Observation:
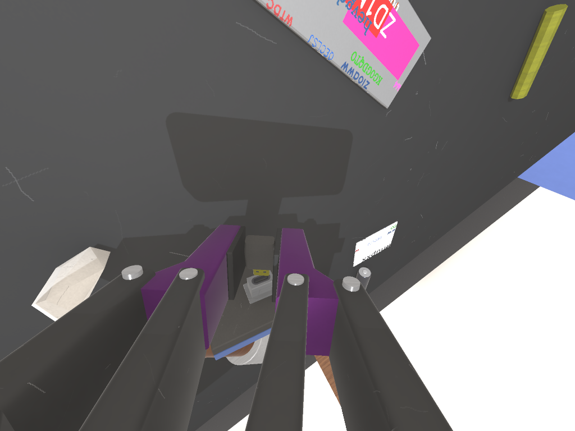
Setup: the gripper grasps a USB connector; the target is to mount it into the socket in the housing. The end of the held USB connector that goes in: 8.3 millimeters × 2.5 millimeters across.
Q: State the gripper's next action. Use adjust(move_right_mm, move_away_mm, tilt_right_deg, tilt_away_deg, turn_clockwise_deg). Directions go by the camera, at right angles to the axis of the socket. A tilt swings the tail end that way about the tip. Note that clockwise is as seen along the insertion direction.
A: adjust(-0.4, 2.3, 0, 0, -28)
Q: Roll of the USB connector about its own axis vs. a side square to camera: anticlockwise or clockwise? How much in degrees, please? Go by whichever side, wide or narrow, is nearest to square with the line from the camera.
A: Clockwise, 9 deg
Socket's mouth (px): (261, 278)
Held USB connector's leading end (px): (261, 273)
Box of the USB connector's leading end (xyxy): [253, 271, 269, 276]
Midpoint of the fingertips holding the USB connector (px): (261, 246)
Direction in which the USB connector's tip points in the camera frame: [-0.05, 0.77, 0.64]
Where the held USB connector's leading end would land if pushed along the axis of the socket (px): (261, 282)
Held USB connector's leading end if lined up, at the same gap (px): (260, 270)
